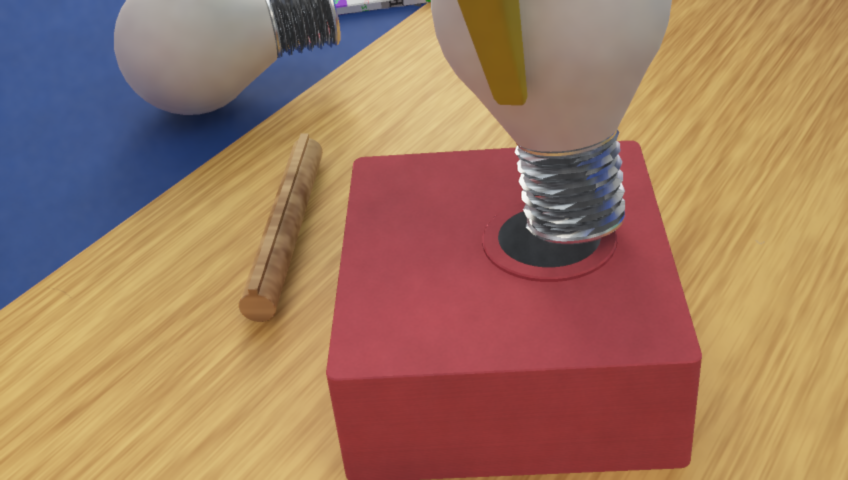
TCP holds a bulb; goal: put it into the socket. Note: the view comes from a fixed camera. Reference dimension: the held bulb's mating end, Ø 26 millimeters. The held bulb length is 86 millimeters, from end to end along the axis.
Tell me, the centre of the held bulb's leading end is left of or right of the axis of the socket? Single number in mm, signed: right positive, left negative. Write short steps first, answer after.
Bottom at (576, 221), socket at (549, 235)
Gap along the axis ≈ 3.1 mm
Pushed straight in, it lands at (576, 231)
Its miss has a component of 27.1 px right
Scale that way ≈ 3.9 px/mm
Offset = 27.1 / 3.9 = 6.9 mm
So: 6.9
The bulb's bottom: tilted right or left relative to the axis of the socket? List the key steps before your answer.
Bottom at (576, 221)
50 mm back along its center line: (553, 34)
If it were straight, that would be at (577, 43)
The difference has a component of 23.7 px left
At about 4.37 px/mm, that's 23.7 / 4.37 = 5.4 mm
Its top leans asin(5.4 / 50) = 6° that way, so its bottom points right
So: Right
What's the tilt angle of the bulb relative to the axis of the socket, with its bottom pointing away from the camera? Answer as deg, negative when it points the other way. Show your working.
If it were straight, the bulb would be seen about 54° from end-on
It's seen about 62° from end-on
Its top leans 62 - 54 = 8° away from the camera, so its bottom points toward the camera
So: -8
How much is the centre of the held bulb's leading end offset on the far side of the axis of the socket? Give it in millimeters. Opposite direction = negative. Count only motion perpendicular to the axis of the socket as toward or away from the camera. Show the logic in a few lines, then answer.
Bottom at (576, 221), socket at (549, 235)
Gap along the axis ≈ 3.1 mm
Pushed straight in, it lands at (576, 231)
Its miss has a component of 4.8 px away from the camera
Scale that way ≈ 2.3 px/mm
Offset = 4.8 / 2.3 = 2.1 mm
So: 2.1
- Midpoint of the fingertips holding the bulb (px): (563, 55)
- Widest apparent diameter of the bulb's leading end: 92 px
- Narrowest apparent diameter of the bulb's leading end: 43 px
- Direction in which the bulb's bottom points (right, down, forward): [0.17, 0.86, 0.47]
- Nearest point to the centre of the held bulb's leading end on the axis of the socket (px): (549, 226)
